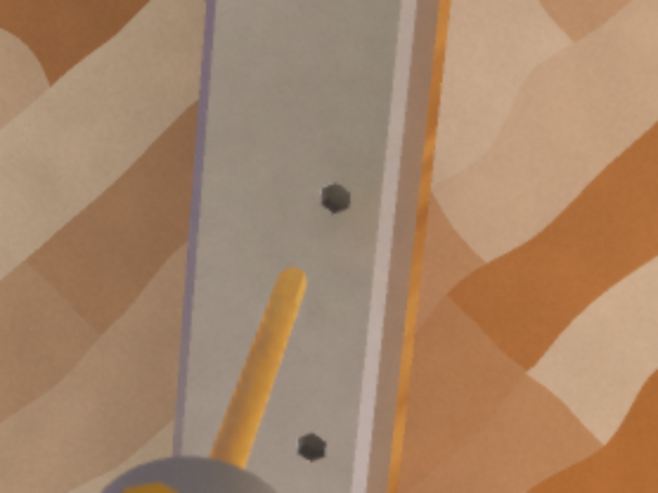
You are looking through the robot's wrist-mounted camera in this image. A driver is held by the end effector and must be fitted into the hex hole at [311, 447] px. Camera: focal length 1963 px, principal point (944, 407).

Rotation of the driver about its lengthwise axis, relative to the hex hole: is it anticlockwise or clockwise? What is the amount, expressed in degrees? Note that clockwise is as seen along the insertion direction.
anticlockwise, 12°
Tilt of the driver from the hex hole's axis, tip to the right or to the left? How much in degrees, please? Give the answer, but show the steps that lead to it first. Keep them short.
Tip at (293, 278)
50 mm back along its center line: (227, 459)
If it were straight, that would be at (163, 399)
The difference has a component of 55.7 px to the right
At about 11.17 px/mm, that's 55.7 / 11.17 = 5.0 mm
Its back end leans asin(5.0 / 50) = 6° that way, so its tip points to the left
So: left, 6°
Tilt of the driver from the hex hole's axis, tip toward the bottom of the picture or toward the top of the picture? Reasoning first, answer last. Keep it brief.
Tip at (293, 278)
50 mm back along its center line: (227, 459)
If it were straight, that would be at (163, 399)
The difference has a component of 63.7 px toward the bottom of the picture
At about 10.49 px/mm, that's 63.7 / 10.49 = 6.1 mm
Its back end leans asin(6.1 / 50) = 7° that way, so its tip points toward the top of the picture
So: up
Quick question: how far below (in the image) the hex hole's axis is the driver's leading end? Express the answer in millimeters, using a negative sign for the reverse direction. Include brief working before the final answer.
Tip at (293, 278), hex hole at (311, 447)
Gap along the axis ≈ 13.7 mm
Pushed straight in, it lands at (319, 254)
Its miss has a component of 193.7 px toward the top of the picture
Scale that way ≈ 7.85 px/mm
Offset = 193.7 / 7.85 = 24.7 mm
So: -24.7
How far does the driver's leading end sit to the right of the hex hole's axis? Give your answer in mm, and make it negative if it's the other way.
+3.3
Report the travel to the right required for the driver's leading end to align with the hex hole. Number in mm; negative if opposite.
-3.3
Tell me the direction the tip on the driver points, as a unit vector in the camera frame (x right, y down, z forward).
[-0.18, -0.39, 0.90]
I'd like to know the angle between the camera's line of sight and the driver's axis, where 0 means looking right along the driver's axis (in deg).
21°
